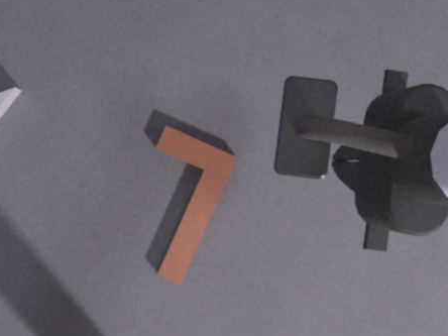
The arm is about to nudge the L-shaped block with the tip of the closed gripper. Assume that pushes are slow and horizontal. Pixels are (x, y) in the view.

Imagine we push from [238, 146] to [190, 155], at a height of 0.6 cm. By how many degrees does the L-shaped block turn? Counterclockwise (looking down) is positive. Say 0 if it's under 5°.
16

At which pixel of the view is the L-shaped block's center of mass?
[193, 196]
